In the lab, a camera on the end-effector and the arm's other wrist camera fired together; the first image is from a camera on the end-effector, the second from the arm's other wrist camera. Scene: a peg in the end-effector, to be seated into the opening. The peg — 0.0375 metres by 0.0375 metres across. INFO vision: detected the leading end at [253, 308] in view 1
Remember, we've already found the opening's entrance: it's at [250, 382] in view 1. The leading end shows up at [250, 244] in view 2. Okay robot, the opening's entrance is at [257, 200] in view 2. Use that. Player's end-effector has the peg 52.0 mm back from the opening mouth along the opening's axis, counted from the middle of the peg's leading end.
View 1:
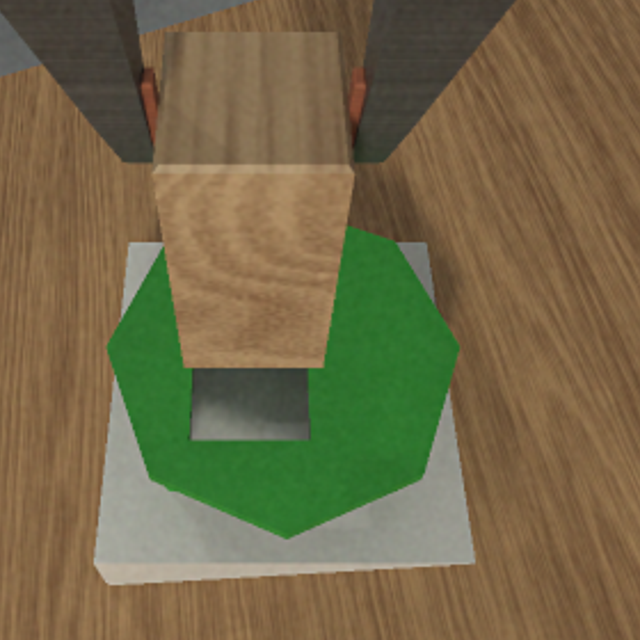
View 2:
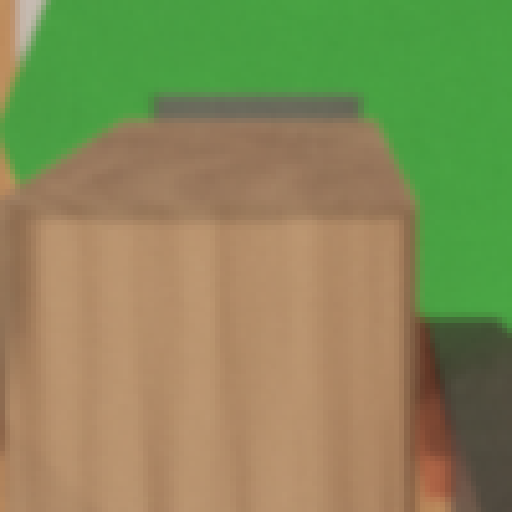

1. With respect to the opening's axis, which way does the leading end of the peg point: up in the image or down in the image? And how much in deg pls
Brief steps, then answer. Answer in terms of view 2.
Leading end at [250, 244]
50 mm back along its center line: [231, 317]
If it were straight, that would be at [230, 309]
The difference has a component of 8.2 px down in the image
At about 8.44 px/mm, that's 8.2 / 8.44 = 1.0 mm
Its back end leans asin(1.0 / 50) = 1° that way, so its leading end points up in the image
=> Up, 1°
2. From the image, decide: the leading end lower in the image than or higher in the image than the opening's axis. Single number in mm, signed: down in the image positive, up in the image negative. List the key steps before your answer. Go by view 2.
Leading end at [250, 244], opening at [257, 200]
Gap along the axis ≈ 52.0 mm
Pushed straight in, it lands at [263, 202]
Its miss has a component of 1.8 px down in the image
Scale that way ≈ 5.31 px/mm
Offset = 1.8 / 5.31 = 0.3 mm
=> 0.3
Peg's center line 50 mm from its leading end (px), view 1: [253, 209]
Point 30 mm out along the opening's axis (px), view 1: [250, 342]
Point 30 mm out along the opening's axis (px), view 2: [250, 221]
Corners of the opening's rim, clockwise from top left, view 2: [151, 95], [362, 94], [363, 302], [155, 303]
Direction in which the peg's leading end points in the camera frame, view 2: [-0.03, -0.04, 1.00]
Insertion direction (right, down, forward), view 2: [-0.03, -0.02, 1.00]
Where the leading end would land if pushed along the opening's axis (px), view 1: [253, 383]
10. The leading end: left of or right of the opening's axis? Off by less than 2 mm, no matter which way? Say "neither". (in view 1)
neither
